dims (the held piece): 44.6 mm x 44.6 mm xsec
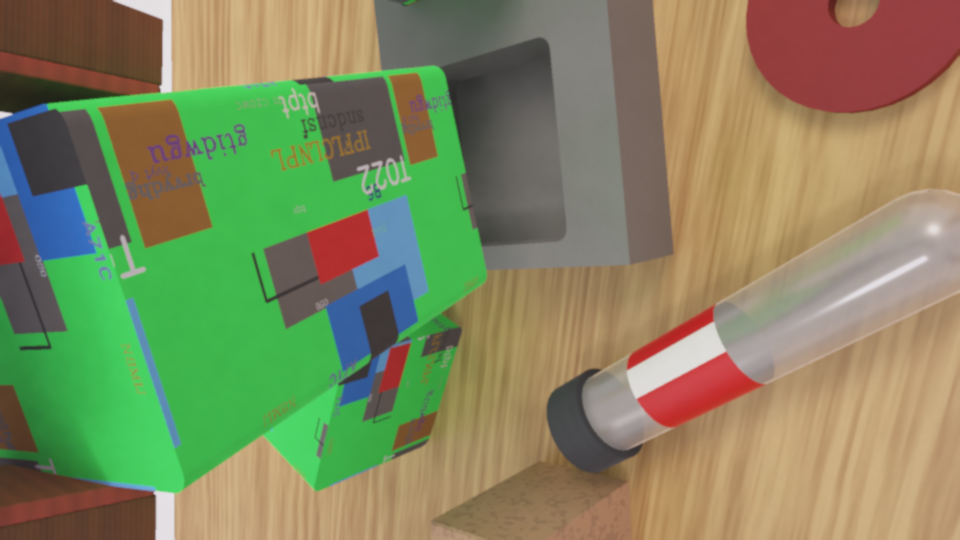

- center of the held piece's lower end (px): (376, 192)
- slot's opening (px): (481, 152)
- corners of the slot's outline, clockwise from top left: (406, 77), (548, 34), (568, 241), (425, 250)
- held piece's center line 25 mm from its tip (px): (298, 219)
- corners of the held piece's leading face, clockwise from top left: (272, 106), (442, 63), (489, 285), (323, 297)
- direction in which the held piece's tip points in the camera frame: [0.45, -0.29, 0.84]
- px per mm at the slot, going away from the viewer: 3.1
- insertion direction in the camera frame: [0.65, -0.12, 0.75]
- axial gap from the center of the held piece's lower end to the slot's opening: 31.3 mm
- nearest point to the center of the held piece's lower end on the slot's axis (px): (383, 152)

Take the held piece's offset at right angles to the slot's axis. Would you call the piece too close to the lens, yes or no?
No

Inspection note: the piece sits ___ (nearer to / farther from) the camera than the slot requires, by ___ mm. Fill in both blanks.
Farther from, 2.7 mm

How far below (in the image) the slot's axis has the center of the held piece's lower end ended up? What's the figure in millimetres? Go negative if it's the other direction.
8.2

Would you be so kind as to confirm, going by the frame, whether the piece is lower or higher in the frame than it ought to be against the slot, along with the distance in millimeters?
Lower, 8.2 mm

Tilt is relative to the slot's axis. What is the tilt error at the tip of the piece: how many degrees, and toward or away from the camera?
13° away from the camera

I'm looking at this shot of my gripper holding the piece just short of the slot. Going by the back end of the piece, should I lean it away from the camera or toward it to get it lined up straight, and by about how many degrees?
Away from the camera, 13°

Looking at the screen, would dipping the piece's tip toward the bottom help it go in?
Yes

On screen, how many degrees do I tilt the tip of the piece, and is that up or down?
9°, down

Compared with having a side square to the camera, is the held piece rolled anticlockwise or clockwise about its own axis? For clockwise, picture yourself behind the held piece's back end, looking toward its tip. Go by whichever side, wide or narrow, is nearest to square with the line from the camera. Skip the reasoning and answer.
clockwise
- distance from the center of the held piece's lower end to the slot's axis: 8.6 mm
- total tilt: 16 degrees
